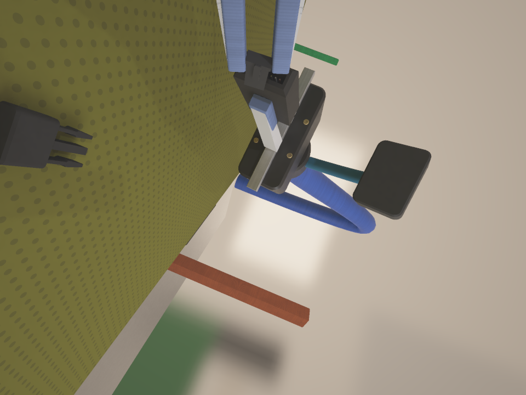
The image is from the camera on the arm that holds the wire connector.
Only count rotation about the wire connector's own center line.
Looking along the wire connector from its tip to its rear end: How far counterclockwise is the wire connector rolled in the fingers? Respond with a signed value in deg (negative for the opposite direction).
+12
